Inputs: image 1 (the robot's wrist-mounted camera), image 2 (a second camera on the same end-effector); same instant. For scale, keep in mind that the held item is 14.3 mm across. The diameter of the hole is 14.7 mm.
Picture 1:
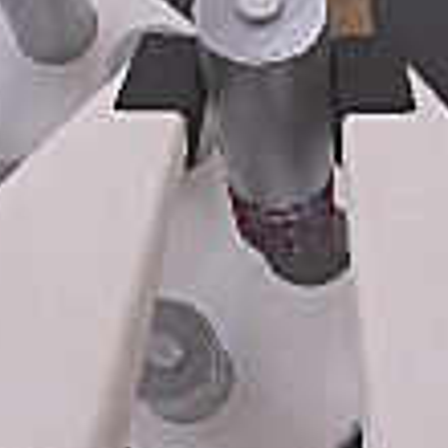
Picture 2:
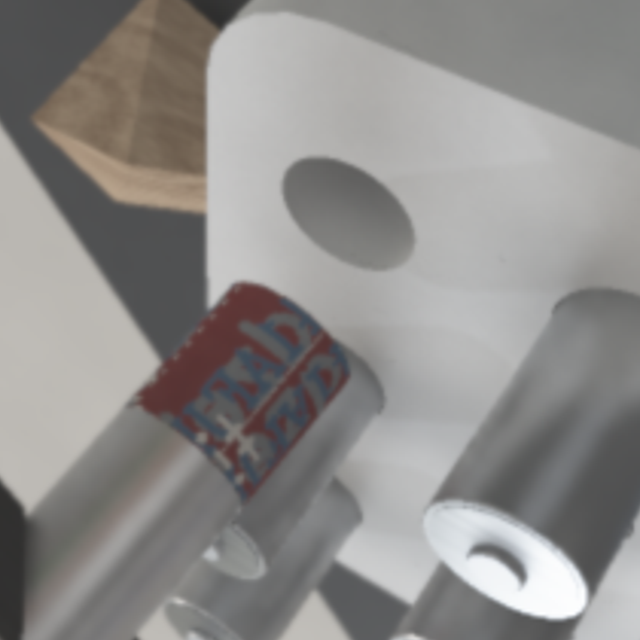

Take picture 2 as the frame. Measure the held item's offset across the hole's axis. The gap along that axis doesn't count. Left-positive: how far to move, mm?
2.5 mm

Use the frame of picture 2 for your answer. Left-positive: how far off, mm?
-2.5 mm

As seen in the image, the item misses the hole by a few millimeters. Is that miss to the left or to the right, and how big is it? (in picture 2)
To the right, 2.5 mm

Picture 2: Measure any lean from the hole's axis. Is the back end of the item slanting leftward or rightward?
It slants leftward.

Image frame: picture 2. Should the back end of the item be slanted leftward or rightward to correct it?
It should be slanted rightward.

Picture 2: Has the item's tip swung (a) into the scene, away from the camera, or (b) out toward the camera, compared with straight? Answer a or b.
b

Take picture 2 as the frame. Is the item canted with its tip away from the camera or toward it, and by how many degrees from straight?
Tip toward the camera, 9°

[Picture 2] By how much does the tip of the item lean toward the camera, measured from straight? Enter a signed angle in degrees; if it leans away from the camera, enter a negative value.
9°

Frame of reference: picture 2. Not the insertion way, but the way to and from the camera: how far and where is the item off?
2.5 mm too far from the camera

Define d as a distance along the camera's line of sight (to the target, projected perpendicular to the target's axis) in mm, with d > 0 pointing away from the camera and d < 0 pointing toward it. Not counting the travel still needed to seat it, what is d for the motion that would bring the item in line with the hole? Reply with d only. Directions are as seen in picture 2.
-2.5

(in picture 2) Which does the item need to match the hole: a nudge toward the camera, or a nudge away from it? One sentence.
It needs a nudge toward the camera.
